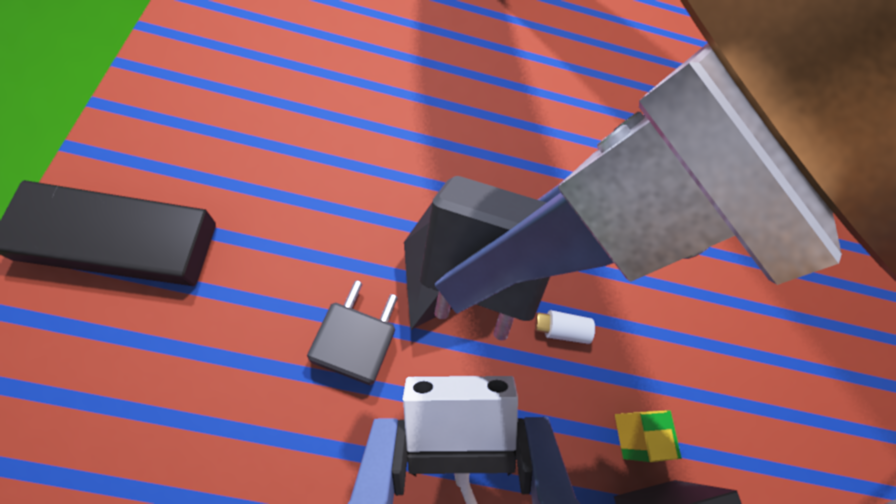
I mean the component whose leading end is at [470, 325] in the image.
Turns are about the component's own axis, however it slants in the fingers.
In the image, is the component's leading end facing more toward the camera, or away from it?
away
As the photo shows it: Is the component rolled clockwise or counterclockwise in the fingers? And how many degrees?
counterclockwise, 14 degrees
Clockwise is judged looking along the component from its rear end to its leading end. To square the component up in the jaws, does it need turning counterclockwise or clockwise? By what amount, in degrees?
clockwise, 14 degrees
